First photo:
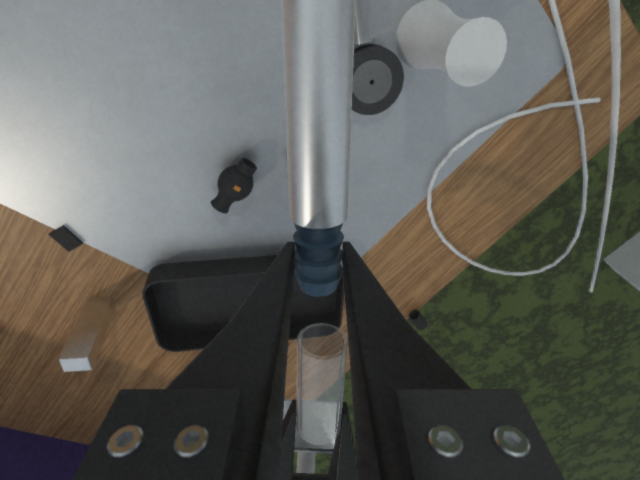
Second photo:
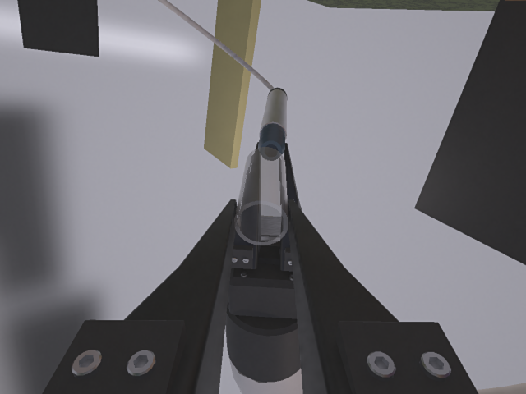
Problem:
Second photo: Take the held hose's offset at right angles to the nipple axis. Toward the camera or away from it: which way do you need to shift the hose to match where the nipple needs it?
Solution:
Away
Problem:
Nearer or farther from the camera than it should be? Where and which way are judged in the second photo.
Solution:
nearer
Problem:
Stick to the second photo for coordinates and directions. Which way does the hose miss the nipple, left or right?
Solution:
left
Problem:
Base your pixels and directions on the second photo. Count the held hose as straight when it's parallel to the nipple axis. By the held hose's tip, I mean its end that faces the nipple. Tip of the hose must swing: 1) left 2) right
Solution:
2
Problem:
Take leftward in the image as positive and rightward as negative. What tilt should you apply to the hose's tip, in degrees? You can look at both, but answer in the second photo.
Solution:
-2°
